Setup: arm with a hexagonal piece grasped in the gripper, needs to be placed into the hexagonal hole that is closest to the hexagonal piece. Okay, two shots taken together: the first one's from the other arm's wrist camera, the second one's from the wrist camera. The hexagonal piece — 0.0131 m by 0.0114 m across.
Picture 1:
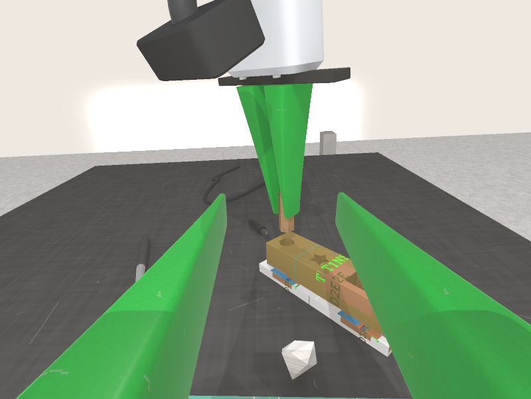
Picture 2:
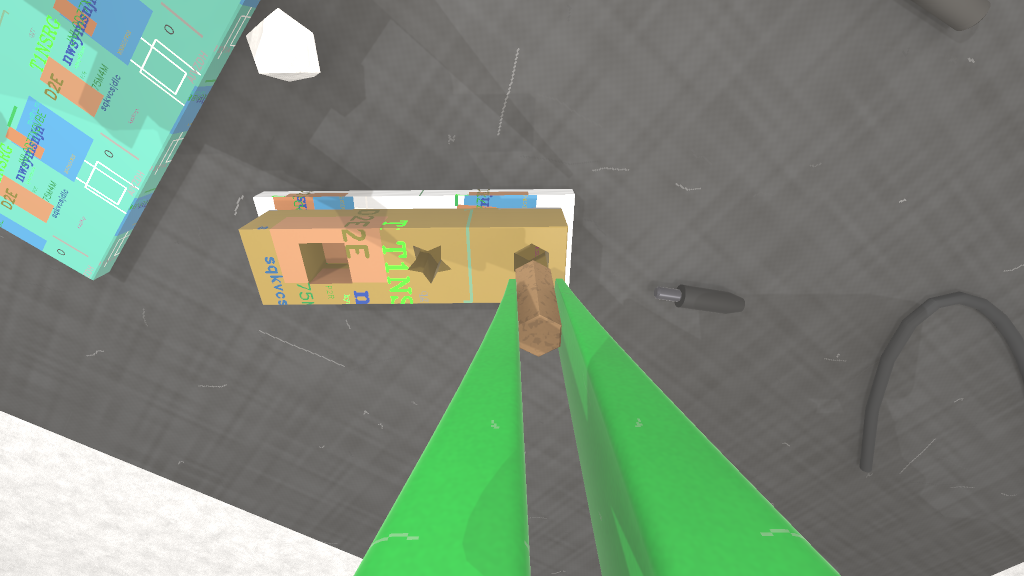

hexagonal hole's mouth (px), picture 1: [286, 242]
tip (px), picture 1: [286, 229]
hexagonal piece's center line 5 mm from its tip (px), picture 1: [286, 224]
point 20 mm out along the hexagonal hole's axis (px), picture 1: [286, 221]
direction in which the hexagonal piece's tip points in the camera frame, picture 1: [0.04, 0.93, 0.38]
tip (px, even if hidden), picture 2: [532, 277]
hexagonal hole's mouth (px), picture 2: [531, 262]
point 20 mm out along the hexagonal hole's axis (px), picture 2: [534, 288]
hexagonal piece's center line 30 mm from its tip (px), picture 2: [538, 328]
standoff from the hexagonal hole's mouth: 12.3 mm
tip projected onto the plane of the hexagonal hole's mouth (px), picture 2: [530, 262]
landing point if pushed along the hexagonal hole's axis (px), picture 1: [286, 242]
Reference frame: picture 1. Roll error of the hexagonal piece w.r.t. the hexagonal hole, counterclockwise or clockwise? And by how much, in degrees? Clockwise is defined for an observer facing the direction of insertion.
0°
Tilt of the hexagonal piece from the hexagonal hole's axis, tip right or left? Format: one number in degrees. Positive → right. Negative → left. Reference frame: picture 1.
0
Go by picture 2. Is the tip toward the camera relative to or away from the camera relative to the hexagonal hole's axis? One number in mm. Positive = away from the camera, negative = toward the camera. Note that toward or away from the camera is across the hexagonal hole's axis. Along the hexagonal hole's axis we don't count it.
-0.1
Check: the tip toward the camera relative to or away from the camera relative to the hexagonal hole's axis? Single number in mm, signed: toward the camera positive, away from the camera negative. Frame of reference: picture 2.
0.1
